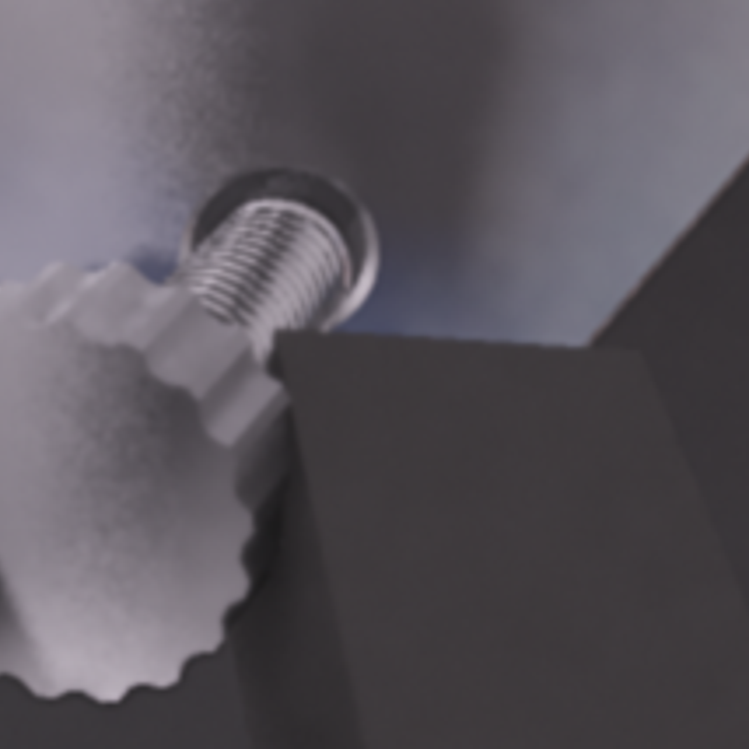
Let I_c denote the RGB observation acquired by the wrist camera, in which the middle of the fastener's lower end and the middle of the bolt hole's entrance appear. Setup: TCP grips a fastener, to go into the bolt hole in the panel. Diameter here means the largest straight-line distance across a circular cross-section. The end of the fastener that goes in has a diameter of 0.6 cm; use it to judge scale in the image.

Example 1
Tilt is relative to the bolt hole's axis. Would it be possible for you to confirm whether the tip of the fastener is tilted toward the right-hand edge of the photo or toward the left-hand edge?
It is tilted toward the right-hand edge.
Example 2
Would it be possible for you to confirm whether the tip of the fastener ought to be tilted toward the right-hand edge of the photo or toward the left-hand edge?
It ought to be tilted toward the left-hand edge.
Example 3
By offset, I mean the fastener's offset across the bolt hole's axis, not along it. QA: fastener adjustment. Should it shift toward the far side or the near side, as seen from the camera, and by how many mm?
Far side, 1 mm
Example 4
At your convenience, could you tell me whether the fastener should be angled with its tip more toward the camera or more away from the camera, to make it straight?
Toward
